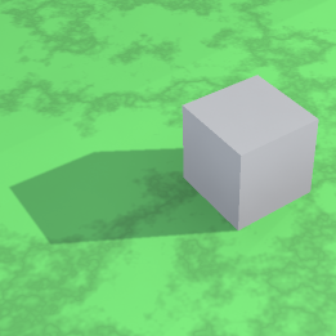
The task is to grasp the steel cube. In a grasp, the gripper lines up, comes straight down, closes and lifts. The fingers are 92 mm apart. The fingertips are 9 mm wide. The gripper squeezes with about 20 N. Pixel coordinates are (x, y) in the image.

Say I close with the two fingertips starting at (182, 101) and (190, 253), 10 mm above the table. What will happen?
It slips out as the fingers close.
